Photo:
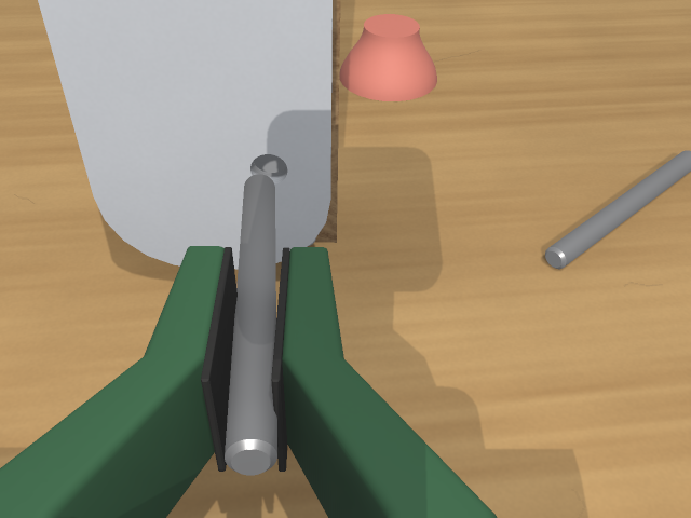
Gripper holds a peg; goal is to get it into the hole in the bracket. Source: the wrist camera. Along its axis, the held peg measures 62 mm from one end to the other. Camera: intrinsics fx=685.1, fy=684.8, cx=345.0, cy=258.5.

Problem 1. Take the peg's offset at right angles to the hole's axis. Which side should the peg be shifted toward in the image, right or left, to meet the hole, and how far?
Right, 1.3 mm
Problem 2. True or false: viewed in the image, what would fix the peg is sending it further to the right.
True
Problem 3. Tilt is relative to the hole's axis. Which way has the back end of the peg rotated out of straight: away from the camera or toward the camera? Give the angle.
Toward the camera, 9°
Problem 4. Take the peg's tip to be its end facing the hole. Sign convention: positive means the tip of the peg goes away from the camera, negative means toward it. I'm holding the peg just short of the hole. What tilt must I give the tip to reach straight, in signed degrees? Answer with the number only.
-9
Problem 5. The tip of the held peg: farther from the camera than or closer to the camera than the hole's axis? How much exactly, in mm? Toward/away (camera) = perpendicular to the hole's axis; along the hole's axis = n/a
0.1 mm closer
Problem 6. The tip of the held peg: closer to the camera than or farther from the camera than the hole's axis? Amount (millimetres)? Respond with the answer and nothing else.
0.1 mm closer
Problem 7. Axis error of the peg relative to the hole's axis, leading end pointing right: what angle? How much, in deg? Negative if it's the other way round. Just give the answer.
-3
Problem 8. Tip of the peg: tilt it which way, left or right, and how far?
3° to the right
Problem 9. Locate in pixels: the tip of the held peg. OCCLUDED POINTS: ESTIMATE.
(259, 186)
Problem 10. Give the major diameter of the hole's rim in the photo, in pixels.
37
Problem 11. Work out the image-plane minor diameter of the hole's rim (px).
30
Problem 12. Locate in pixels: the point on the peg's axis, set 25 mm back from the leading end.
(257, 264)
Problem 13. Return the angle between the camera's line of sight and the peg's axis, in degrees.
28
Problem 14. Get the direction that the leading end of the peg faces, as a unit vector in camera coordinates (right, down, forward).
[-0.09, -0.55, 0.83]
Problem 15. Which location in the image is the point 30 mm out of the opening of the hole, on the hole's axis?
(254, 283)
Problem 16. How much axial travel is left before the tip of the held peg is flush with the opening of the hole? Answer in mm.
5.5 mm
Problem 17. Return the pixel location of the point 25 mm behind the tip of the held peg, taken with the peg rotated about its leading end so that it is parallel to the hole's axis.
(246, 284)
